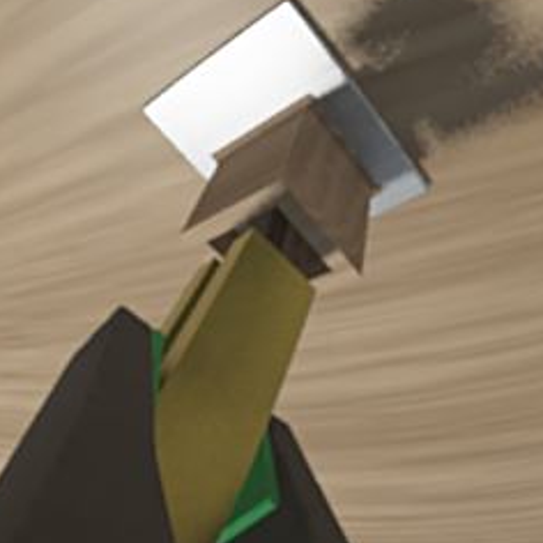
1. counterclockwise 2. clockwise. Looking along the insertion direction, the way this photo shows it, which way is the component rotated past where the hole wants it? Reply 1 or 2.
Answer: 1
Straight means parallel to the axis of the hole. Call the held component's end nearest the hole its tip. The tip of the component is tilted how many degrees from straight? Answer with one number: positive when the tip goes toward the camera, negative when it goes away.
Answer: -3.8°
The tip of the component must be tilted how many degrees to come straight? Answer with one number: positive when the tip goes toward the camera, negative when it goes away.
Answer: +3.8°
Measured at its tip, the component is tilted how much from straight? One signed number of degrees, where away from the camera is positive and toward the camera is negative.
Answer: +3.8°
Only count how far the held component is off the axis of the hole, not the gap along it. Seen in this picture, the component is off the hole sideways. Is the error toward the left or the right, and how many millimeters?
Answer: Toward the left, 1 mm
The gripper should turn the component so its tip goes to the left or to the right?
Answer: So the tip goes to the left.
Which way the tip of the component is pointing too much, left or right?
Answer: It points too much to the right.
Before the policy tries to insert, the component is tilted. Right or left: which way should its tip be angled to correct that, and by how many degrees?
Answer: Left, 4.8 degrees
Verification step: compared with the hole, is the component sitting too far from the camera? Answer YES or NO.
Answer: NO
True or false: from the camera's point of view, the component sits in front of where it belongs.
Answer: True
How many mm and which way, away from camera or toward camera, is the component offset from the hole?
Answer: 2 mm toward the camera.
